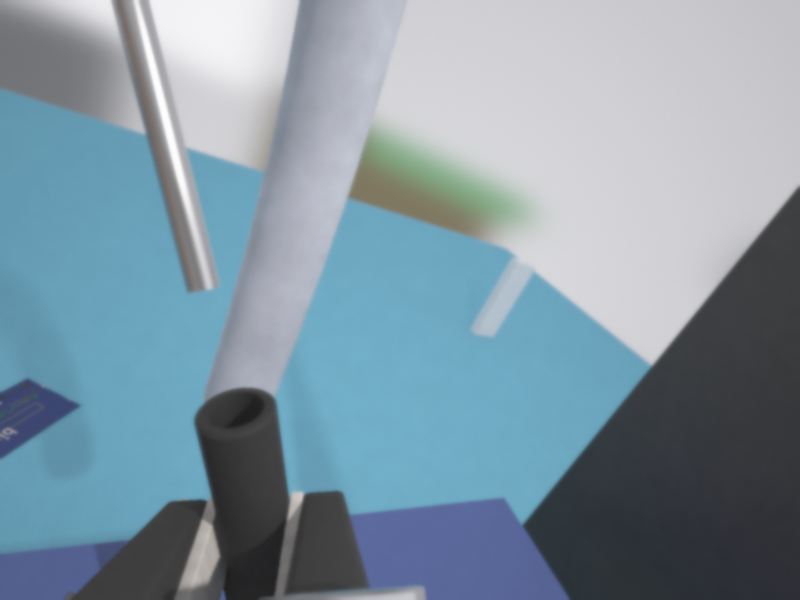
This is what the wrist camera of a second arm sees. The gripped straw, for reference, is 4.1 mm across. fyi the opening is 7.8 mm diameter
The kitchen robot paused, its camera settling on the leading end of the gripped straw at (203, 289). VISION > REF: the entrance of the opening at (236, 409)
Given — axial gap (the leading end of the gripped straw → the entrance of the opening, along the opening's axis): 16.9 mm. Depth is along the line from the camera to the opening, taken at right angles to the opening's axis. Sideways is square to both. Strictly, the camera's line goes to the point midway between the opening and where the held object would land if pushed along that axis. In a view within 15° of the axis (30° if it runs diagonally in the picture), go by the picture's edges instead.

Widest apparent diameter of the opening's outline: 60 px
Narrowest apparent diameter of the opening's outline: 34 px
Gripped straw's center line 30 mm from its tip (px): (142, 47)
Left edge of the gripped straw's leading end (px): (187, 292)
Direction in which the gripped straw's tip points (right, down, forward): [0.17, 0.97, 0.17]
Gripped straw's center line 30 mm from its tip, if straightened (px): (152, 25)
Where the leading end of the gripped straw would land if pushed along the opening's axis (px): (223, 392)
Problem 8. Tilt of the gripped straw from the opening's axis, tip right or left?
Right
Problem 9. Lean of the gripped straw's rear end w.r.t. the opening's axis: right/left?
Left
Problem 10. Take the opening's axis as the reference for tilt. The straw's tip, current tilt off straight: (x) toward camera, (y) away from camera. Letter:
x
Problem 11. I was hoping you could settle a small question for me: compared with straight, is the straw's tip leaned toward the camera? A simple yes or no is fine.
Yes
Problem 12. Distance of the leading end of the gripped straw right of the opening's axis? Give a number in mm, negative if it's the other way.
-1.2
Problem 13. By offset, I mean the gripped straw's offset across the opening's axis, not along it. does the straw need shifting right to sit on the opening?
yes
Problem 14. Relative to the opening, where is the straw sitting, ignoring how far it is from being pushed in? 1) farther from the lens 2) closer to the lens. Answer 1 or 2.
1
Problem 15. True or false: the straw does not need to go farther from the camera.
True
